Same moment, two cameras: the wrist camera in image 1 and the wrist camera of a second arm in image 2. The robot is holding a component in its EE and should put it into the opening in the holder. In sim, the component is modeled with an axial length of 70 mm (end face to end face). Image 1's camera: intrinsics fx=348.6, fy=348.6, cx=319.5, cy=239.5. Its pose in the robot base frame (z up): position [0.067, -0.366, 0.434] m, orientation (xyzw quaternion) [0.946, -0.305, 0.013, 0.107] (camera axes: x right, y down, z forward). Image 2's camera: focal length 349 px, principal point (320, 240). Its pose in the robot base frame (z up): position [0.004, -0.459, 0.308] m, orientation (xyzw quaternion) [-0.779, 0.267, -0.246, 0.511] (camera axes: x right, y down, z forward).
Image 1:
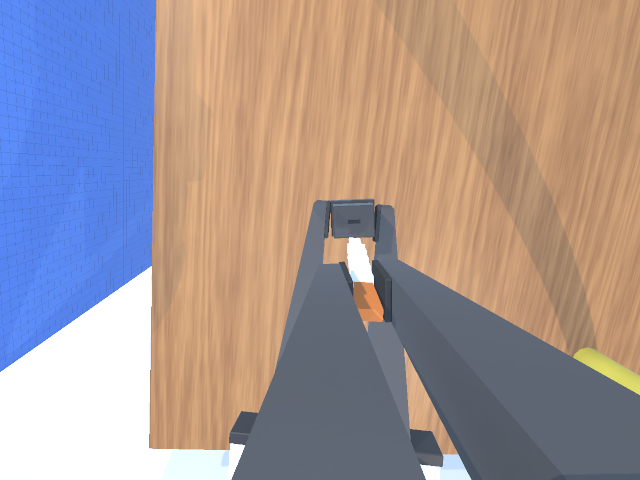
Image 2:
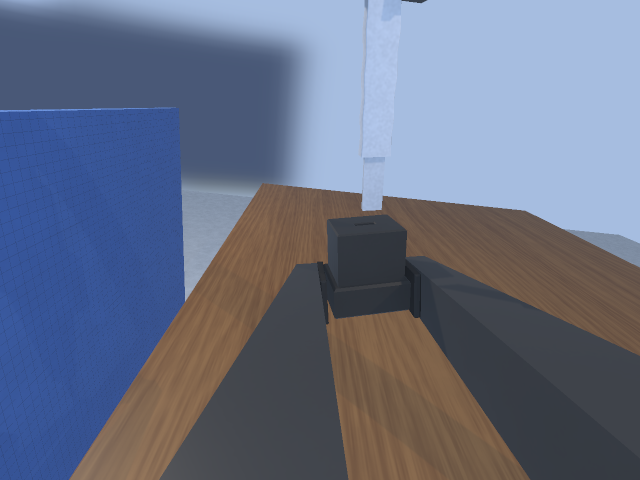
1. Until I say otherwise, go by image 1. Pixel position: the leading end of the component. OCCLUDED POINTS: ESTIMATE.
(354, 238)

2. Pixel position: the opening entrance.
(354, 221)

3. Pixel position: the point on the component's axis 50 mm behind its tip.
(362, 283)

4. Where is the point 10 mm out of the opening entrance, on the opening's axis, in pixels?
(355, 224)

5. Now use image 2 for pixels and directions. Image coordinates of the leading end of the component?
(371, 209)

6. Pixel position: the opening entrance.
(364, 223)

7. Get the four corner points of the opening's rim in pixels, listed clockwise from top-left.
(354, 223), (373, 221), (375, 223), (355, 225)

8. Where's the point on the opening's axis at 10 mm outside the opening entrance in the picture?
(365, 187)

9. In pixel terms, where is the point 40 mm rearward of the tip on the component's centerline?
(381, 23)

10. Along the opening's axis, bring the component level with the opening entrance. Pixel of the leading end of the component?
(371, 231)

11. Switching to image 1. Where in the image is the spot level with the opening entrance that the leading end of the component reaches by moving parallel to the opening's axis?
(353, 236)

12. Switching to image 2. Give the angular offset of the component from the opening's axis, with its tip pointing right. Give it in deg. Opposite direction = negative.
-2

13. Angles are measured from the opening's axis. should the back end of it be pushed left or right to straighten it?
left

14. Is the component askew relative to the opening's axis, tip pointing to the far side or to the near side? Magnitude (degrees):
Far side, 6°

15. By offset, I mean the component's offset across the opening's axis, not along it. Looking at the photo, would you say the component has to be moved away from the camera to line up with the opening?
Yes

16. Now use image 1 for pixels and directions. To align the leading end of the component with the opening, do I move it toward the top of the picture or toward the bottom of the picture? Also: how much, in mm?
Up, 6.8 mm

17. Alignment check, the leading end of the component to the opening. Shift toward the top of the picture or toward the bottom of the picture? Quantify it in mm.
Up, 6.8 mm
